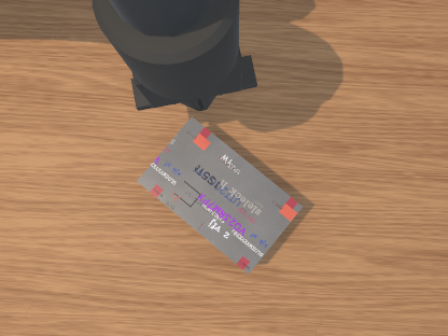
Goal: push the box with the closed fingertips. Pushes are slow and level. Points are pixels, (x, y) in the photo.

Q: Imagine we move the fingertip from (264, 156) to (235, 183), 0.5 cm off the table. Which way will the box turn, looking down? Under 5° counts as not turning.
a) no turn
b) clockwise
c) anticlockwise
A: a
